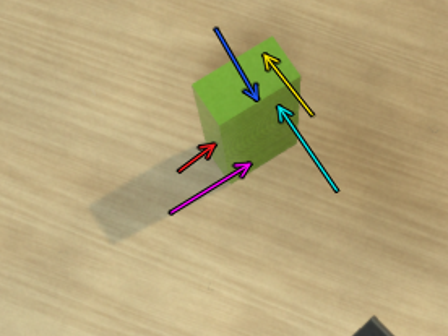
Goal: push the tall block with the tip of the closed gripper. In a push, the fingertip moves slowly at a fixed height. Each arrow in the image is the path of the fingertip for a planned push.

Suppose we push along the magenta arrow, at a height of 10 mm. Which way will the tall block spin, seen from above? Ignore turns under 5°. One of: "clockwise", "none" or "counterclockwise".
counterclockwise
